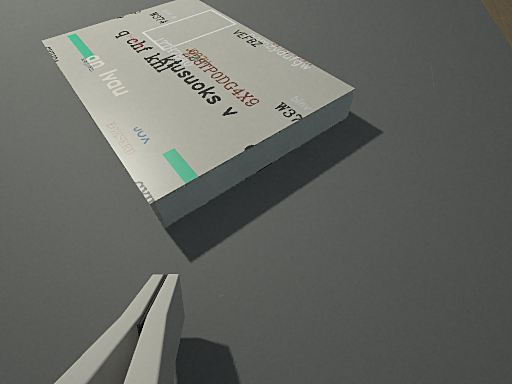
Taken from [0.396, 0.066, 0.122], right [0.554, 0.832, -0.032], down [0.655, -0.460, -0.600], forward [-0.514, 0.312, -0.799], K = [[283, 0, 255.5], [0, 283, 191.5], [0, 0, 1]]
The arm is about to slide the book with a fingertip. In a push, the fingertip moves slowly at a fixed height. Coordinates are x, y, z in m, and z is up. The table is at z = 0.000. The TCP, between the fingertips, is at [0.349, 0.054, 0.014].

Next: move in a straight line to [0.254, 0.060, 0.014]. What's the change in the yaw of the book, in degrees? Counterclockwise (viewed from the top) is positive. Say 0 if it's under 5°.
0

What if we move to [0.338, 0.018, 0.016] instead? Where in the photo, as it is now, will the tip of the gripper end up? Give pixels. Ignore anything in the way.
[58, 329]

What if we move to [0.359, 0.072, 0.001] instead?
[227, 304]
